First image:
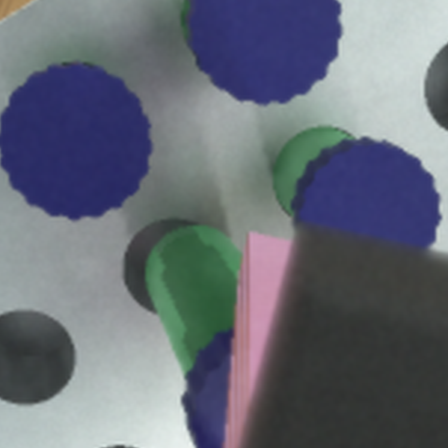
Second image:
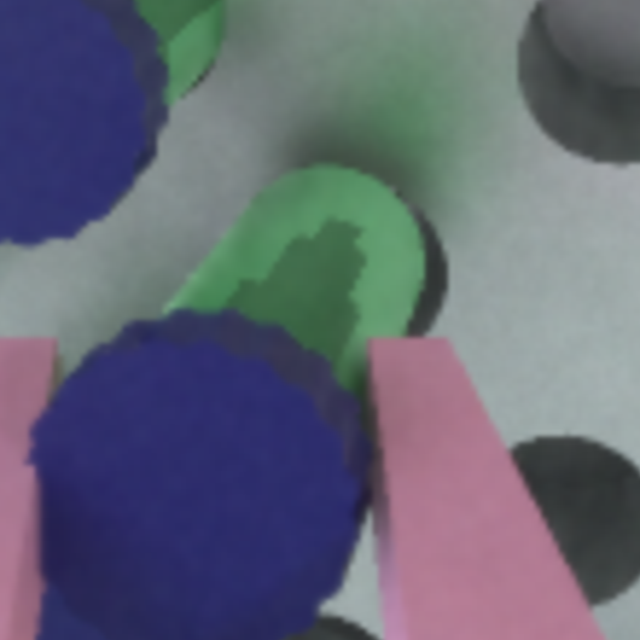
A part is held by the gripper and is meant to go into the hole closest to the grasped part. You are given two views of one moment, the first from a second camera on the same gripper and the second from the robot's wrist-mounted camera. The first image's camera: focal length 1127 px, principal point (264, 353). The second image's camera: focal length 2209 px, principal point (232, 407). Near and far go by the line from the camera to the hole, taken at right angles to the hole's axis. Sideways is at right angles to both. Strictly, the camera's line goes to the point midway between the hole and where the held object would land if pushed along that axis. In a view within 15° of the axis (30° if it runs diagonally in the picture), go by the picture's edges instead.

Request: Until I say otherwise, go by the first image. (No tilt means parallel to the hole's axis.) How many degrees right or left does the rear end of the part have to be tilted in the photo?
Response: 4° left.
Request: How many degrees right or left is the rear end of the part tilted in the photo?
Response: 4° right.
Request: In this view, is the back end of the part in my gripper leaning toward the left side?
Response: No
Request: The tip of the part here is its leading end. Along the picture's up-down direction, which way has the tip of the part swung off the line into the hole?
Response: Upward
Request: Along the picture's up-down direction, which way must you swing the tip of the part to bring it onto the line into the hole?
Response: Downward
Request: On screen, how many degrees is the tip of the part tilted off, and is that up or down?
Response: 2°, up
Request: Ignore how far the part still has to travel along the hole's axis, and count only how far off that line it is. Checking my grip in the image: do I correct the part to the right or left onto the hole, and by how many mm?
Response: Left, 3.4 mm
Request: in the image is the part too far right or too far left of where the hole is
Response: too far right
